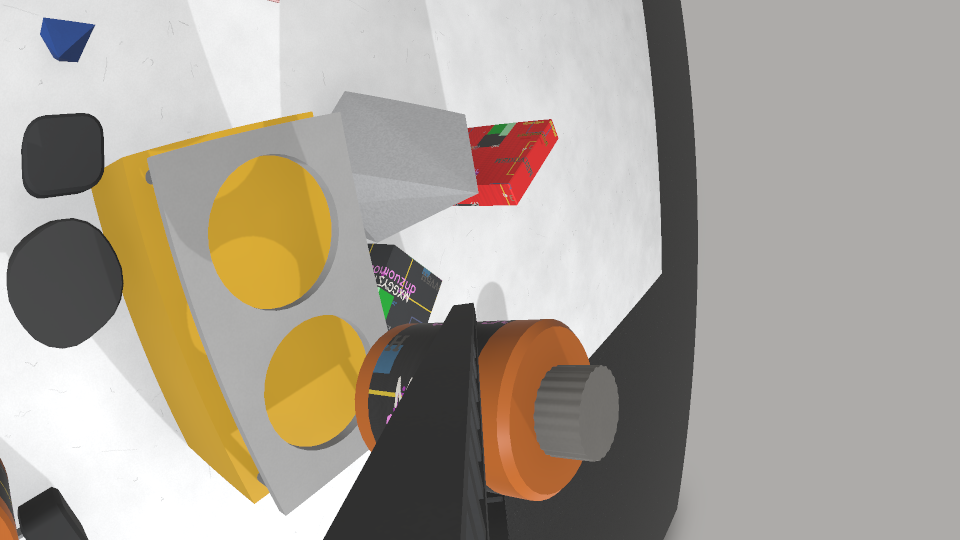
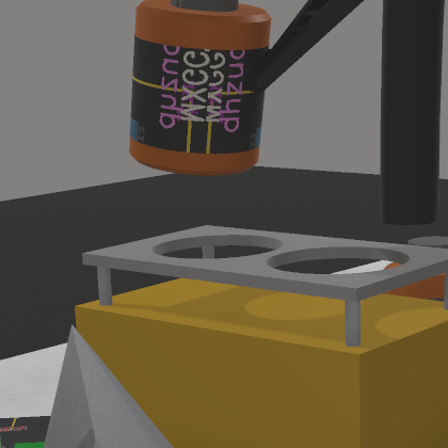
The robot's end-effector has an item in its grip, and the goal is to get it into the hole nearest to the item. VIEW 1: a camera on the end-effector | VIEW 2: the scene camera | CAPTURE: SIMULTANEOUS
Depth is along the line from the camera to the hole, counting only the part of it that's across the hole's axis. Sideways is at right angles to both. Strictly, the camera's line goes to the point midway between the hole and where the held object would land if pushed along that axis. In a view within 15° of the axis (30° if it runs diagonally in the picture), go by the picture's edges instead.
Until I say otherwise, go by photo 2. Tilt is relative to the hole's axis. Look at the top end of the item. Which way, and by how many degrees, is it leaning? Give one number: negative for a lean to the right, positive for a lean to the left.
-7°
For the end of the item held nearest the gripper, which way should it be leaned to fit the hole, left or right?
left
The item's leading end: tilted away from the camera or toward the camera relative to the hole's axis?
away
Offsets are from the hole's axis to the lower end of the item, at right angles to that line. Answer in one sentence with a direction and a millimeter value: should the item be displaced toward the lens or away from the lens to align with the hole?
It should be displaced 6.1 mm away from the lens.
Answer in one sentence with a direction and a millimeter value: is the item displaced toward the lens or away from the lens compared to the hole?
It is displaced 6.1 mm toward the lens.
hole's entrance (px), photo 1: (324, 384)
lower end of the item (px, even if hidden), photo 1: (409, 396)
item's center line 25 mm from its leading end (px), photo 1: (468, 403)
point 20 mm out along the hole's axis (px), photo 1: (360, 398)
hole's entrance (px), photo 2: (217, 246)
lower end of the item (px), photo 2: (193, 160)
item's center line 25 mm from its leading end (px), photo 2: (198, 92)
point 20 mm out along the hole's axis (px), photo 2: (214, 193)
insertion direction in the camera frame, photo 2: [0.05, 0.95, 0.30]
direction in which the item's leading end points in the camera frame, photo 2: [-0.07, 0.91, 0.41]
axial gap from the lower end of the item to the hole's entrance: 33.6 mm
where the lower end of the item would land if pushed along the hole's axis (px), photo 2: (197, 250)
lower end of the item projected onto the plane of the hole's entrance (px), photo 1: (344, 375)
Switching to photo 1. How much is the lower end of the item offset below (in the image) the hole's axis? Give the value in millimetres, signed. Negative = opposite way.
-5.8
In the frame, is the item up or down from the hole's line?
It's up from the line in the frame.
